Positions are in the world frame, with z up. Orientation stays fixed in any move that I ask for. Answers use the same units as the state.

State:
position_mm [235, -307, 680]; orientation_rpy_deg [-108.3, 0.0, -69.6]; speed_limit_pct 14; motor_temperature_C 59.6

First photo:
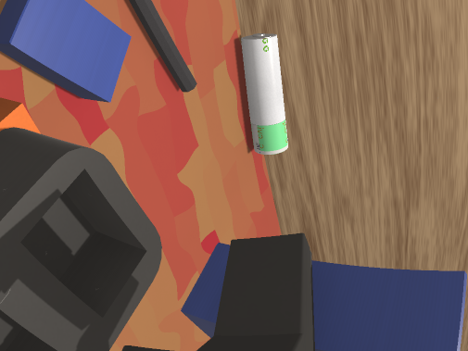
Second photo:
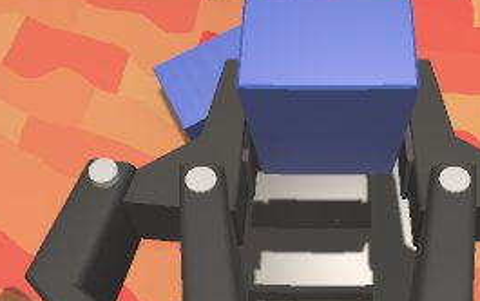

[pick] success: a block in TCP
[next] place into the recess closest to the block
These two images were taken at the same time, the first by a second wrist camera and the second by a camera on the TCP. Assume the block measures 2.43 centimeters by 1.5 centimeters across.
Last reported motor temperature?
59.6 C
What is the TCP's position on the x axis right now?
235 mm
